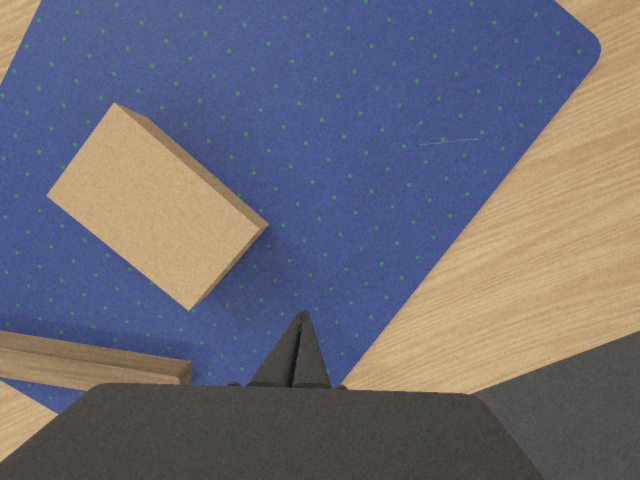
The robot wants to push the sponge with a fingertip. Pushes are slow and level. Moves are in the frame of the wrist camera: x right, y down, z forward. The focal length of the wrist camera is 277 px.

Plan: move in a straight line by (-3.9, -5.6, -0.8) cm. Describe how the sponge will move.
It slides, and turns counterclockwise by about 10° (seen from above).

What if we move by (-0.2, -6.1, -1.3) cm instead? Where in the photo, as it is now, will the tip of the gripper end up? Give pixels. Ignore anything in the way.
(299, 219)

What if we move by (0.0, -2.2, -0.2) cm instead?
(303, 285)

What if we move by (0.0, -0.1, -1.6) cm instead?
(301, 329)

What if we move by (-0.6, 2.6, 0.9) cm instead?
(295, 358)

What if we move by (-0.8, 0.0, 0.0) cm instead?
(290, 321)
